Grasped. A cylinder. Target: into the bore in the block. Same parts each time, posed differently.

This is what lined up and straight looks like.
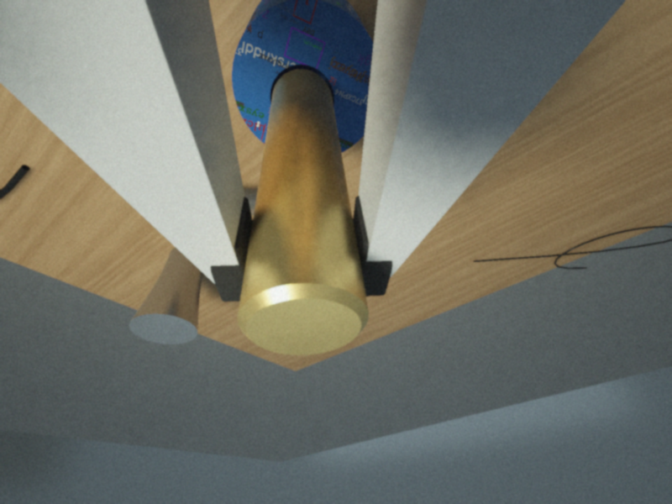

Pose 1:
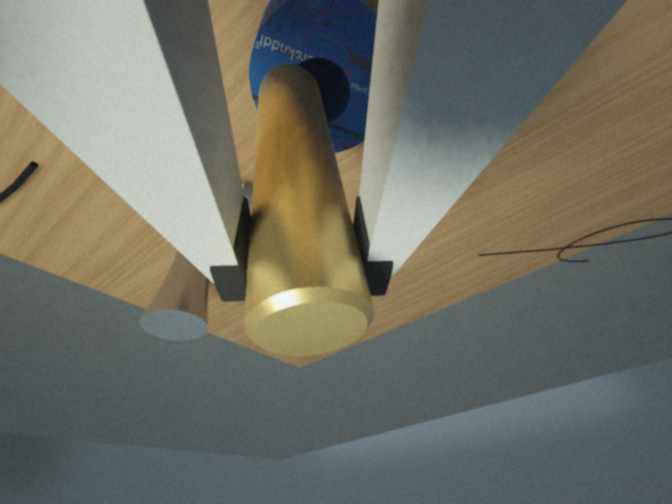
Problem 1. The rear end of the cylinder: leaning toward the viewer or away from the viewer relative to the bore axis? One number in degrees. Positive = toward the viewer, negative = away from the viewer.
-1

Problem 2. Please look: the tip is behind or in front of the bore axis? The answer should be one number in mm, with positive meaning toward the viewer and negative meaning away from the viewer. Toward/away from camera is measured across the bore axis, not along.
0

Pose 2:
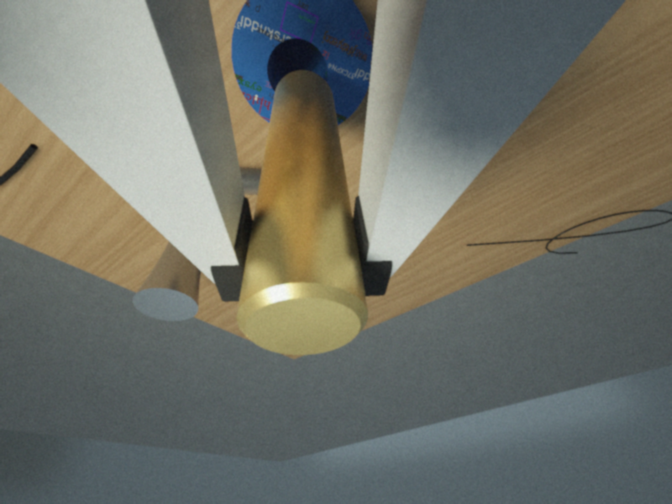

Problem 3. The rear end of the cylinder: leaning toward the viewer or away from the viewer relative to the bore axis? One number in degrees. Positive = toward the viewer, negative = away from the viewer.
0

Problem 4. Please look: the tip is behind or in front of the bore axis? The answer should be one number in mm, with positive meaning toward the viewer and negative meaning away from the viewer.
-6

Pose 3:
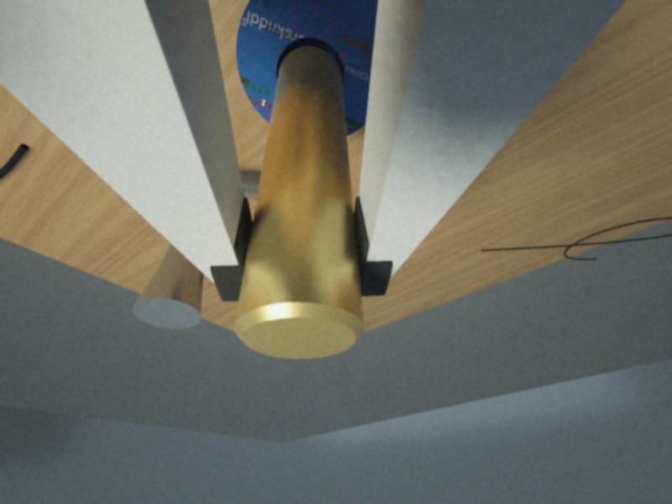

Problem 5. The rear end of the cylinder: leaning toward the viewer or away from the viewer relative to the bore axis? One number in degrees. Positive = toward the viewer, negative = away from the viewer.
-3

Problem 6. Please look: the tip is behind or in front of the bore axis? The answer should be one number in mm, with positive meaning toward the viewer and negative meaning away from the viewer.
-1

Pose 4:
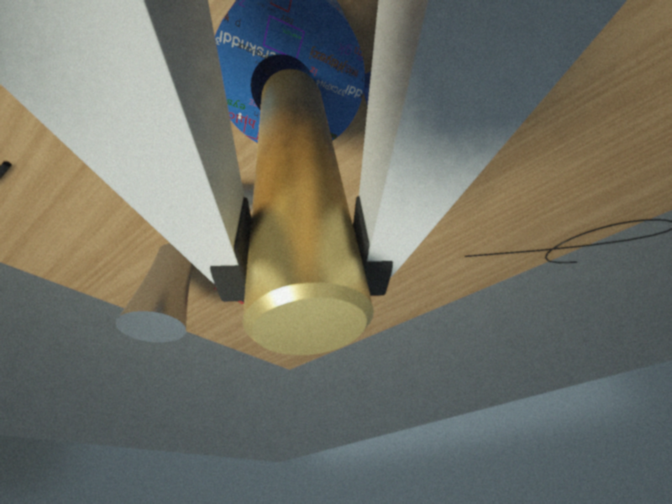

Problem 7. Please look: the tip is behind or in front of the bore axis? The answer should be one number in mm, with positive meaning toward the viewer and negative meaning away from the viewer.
-3

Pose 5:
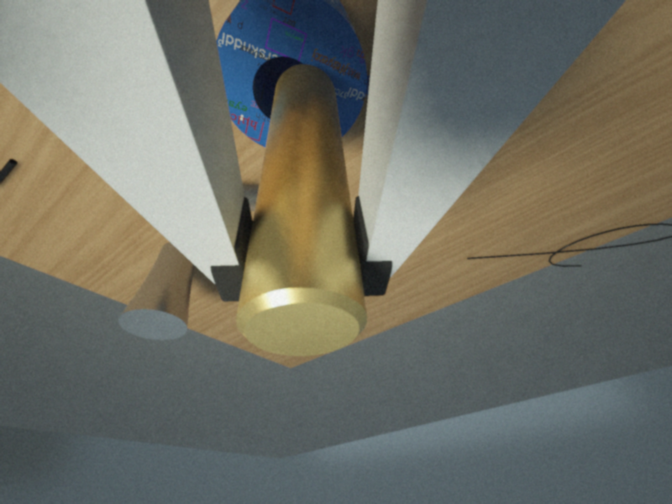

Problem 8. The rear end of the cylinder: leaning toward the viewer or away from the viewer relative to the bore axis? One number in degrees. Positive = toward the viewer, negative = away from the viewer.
-1

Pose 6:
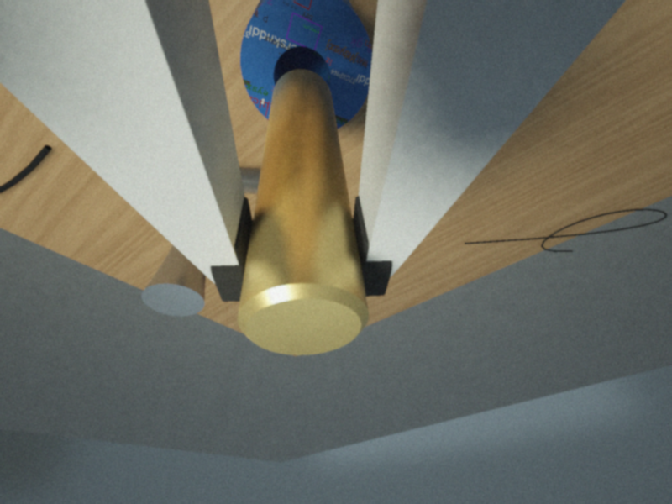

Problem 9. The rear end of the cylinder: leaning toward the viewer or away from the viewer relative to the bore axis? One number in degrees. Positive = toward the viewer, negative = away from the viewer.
0

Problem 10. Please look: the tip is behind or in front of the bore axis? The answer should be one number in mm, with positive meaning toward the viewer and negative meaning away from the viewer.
0

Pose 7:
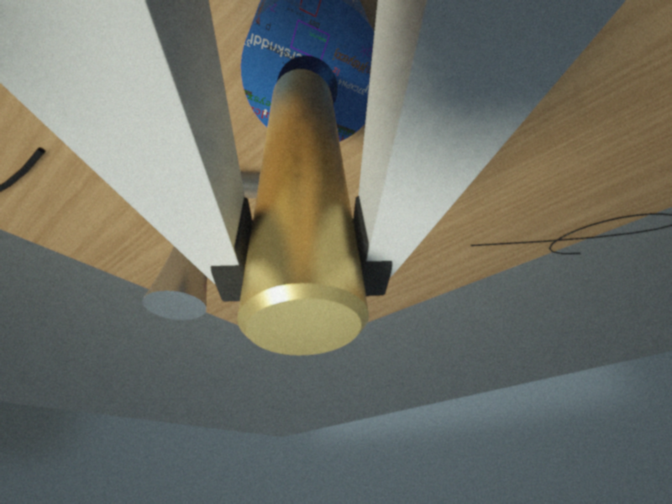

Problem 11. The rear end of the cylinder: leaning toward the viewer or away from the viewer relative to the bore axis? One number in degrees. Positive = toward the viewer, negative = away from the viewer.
3
